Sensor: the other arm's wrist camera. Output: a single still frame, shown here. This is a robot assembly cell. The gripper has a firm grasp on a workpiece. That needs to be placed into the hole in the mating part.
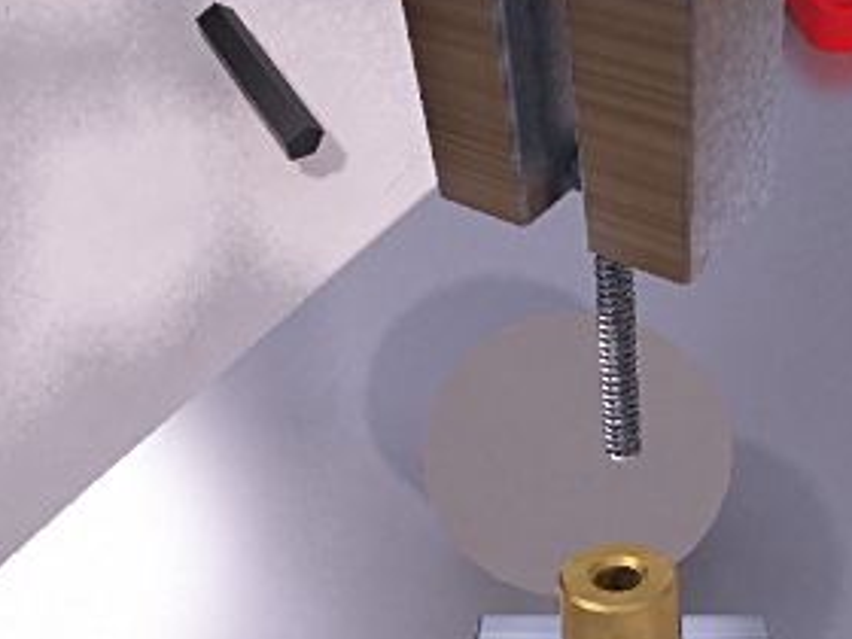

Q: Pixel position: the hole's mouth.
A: x=617, y=573
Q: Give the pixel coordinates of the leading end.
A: x=623, y=452
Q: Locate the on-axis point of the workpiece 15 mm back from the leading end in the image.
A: x=614, y=273
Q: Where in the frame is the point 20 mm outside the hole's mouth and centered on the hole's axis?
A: x=609, y=349
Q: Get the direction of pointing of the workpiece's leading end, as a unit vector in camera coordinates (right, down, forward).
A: [0.04, 0.96, 0.26]
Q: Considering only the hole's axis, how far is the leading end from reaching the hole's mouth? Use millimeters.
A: 9.5 mm
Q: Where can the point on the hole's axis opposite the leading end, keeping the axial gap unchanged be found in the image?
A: x=613, y=472
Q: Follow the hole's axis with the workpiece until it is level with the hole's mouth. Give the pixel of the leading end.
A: x=626, y=551
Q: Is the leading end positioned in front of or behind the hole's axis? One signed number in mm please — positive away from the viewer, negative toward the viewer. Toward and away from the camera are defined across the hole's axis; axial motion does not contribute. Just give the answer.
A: 3.0
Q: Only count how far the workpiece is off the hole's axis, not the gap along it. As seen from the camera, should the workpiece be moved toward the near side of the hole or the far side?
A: near
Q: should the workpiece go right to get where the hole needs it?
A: no
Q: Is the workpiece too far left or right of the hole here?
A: right
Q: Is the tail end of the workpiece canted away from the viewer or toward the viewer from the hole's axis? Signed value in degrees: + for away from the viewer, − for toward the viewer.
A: 2
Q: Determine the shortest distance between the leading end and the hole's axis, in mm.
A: 3.1 mm
